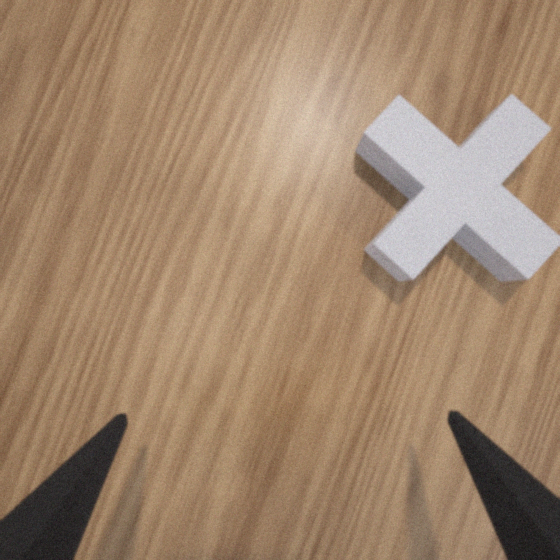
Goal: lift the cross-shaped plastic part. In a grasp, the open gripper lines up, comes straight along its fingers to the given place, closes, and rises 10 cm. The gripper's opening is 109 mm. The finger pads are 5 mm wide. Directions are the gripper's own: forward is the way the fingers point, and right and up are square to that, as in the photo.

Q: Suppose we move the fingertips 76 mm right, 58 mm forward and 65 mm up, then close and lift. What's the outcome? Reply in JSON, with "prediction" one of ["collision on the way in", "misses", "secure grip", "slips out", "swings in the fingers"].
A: {"prediction": "secure grip"}

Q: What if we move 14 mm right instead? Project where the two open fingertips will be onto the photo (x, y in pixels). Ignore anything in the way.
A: (168, 418) and (490, 415)

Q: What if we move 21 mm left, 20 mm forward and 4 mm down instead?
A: (95, 389) and (372, 386)

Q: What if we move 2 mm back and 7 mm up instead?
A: (121, 406) and (453, 403)
